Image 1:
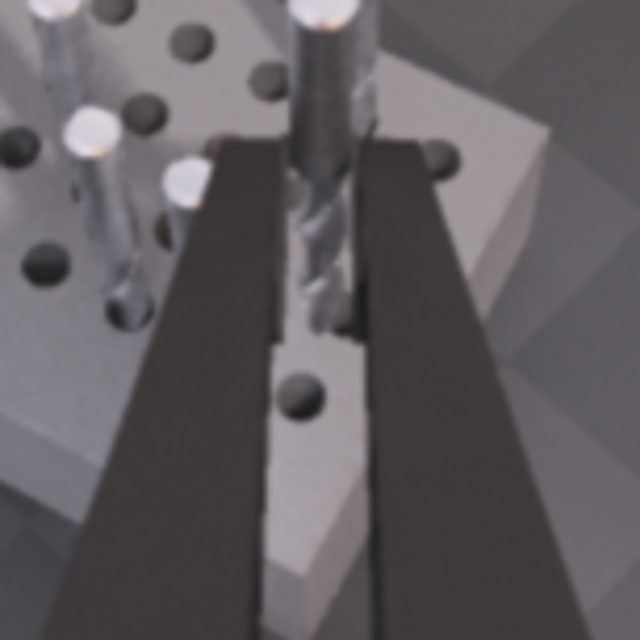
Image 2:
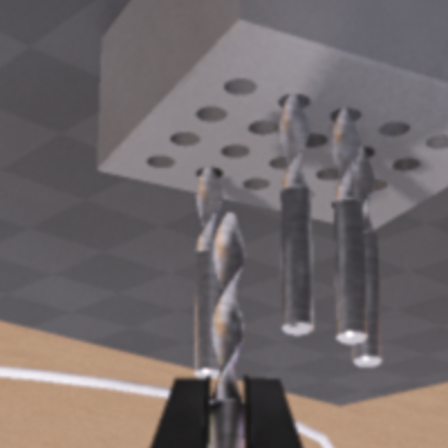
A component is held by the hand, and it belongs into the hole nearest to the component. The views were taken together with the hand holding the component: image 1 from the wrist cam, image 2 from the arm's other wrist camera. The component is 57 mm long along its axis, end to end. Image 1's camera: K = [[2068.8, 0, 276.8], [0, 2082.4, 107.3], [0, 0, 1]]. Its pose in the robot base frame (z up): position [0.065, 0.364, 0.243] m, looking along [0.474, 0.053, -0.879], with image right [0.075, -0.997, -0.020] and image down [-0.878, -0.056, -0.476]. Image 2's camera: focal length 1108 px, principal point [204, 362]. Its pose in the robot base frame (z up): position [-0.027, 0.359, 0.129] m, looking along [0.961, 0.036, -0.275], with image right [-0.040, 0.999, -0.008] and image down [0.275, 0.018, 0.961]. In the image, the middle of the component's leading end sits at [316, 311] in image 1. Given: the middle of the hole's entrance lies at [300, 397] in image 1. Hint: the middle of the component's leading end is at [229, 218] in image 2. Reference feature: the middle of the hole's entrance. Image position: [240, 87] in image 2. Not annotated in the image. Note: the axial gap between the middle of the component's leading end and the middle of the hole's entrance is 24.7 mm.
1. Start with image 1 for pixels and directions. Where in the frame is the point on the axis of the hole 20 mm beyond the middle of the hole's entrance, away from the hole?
[298, 326]
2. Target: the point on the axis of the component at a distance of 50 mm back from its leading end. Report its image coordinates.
[322, 41]
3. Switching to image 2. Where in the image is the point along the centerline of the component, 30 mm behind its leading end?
[227, 394]
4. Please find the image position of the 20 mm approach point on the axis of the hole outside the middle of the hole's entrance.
[240, 193]
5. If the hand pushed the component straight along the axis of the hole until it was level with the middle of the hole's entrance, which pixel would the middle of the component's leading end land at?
[230, 85]
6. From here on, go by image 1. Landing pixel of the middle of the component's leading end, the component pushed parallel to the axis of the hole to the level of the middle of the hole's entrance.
[317, 401]
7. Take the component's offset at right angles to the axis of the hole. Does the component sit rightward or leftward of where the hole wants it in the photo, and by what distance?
Rightward, 1.8 mm
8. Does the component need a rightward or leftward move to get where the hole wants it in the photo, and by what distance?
Leftward, 1.8 mm
